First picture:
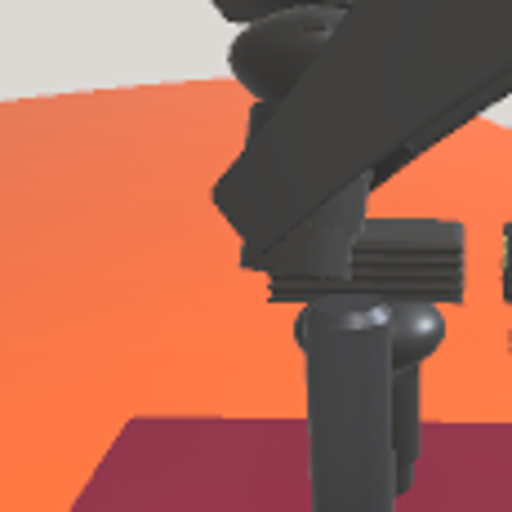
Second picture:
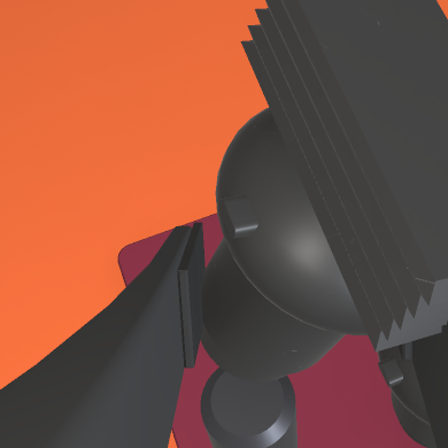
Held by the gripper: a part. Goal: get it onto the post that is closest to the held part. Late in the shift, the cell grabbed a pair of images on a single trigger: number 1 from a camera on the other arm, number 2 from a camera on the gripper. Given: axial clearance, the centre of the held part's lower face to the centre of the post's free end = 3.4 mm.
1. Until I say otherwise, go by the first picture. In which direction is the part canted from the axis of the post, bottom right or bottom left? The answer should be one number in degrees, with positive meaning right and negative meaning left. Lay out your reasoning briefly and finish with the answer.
Bottom at x=293, y=275
30 mm back along its center line: x=315, y=107
If it were straight, that would be at x=285, y=104
The difference has a component of 28.4 px right
At about 5.87 px/mm, that's 28.4 / 5.87 = 4.8 mm
Its tail end leans asin(4.8 / 30) = 9° that way, so its bottom points left
So: -9
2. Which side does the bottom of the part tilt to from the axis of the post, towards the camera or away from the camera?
Towards
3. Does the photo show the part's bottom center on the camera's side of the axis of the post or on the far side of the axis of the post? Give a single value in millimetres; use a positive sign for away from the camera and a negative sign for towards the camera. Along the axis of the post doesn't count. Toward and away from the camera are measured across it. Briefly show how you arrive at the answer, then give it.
The first picture: bottom at x=293, y=275, post at x=347, y=303
The second picture: bottom at x=254, y=323, post at x=247, y=398
Let g be the gap along the axis, d the offset away from the first picture's camera, and s the offset to the right in the first picture
s ≈ -9.0 mm
In the first picture it looks 5.3 mm out along the axis: 0.95 g + 0.33 d + 0.01 s = 5.3
In the second picture it looks 3.5 mm across the axis (right is positive): 0.96 d + 0.29 s = 3.5
Solving: g = 3.5 mm, d = 6.4 mm
So: 6.4
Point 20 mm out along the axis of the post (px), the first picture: x=343, y=188
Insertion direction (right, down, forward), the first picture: [0.03, 0.89, 0.46]
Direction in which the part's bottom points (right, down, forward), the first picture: [-0.13, 0.98, 0.15]
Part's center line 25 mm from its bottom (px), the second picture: x=308, y=253
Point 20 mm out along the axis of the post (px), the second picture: x=237, y=353
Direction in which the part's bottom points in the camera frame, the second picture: [-0.33, 0.54, 0.77]
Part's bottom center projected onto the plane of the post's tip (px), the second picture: x=255, y=332
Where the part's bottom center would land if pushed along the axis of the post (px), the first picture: x=294, y=293
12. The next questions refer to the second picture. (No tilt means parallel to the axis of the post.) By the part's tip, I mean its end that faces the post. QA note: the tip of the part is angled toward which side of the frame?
Left
